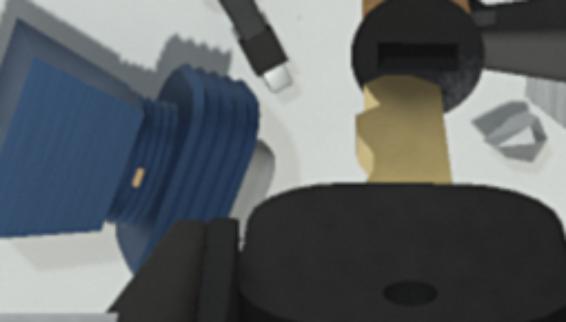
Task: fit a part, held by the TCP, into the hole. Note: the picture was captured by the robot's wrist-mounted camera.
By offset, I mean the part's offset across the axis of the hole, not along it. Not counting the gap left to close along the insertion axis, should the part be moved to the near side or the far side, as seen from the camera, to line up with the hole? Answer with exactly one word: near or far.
near
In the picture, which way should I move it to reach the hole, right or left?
right
